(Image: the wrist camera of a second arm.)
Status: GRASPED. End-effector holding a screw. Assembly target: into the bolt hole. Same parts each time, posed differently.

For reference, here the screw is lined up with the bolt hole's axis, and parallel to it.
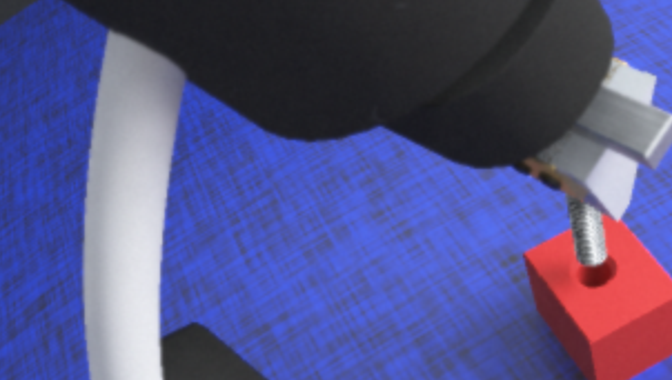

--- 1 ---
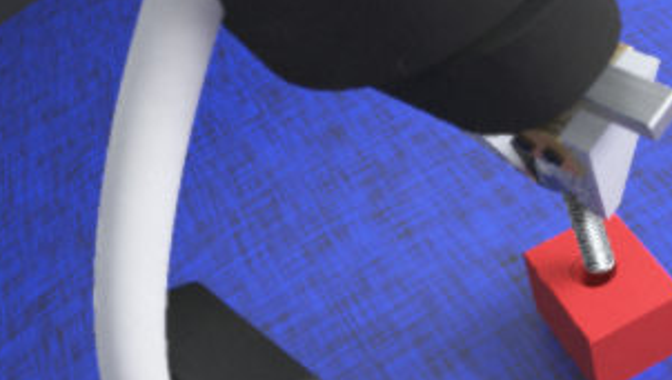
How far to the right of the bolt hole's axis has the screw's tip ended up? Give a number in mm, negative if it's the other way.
2

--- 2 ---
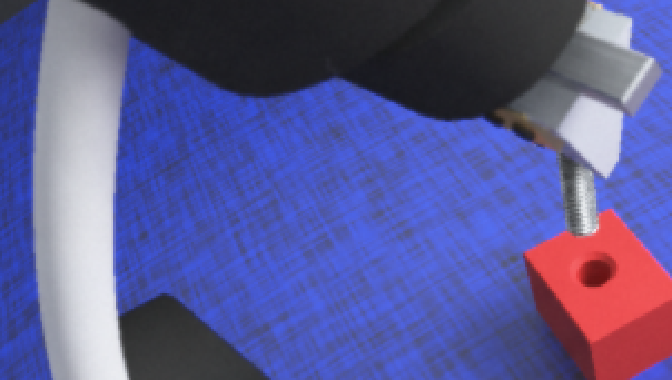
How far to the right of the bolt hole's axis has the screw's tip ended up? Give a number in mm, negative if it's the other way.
-1

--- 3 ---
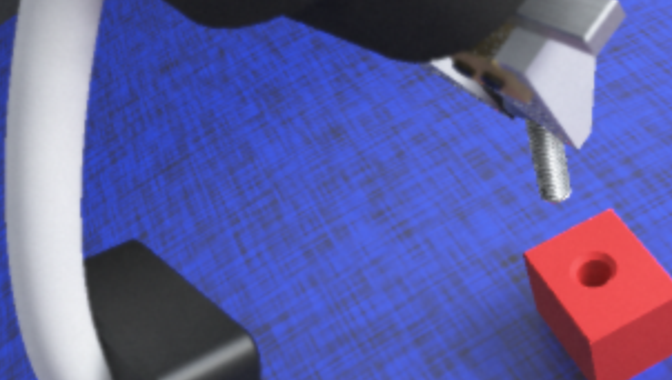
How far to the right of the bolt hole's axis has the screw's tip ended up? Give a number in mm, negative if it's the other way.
-8

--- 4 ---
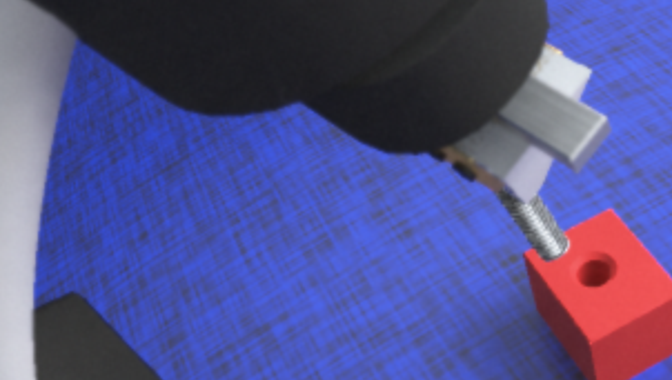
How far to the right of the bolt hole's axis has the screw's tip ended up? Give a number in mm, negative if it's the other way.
-10

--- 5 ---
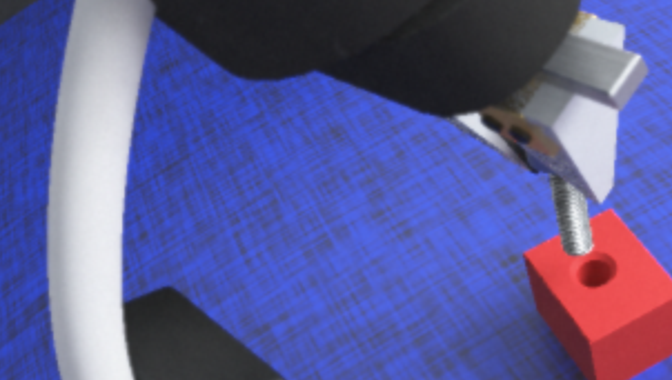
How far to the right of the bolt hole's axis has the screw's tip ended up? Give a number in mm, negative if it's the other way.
-4
